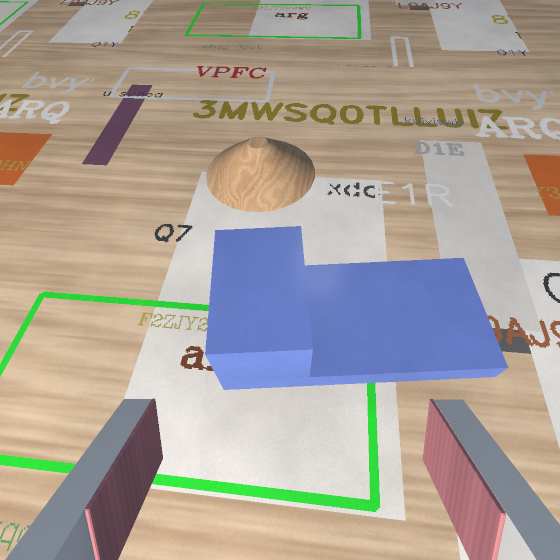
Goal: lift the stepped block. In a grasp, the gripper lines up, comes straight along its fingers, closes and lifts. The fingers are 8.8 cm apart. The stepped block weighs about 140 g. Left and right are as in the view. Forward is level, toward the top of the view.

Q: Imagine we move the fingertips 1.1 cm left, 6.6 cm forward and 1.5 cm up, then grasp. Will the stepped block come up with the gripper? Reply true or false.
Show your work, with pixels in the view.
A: Open fingertips: [151, 247] and [371, 245]
Their height above the table: 5.1 cm
Way in: clear.
The fingers overlap it by 0.1 cm from their tips.
They meet a corner or a slope.
That's too steep for friction to hold.
Answer: false

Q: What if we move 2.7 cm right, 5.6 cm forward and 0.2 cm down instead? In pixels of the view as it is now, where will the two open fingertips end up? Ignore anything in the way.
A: [248, 288] and [458, 287]

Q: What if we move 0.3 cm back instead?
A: [158, 438] and [427, 439]
